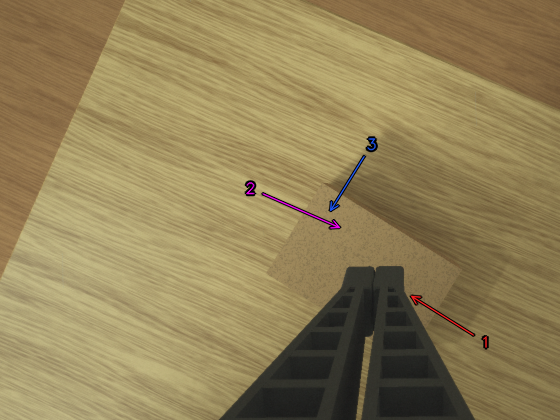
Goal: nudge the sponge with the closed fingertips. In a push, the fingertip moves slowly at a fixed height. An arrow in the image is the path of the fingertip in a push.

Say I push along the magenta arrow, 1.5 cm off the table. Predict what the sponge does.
It slides, and turns clockwise by about 10° (seen from above).
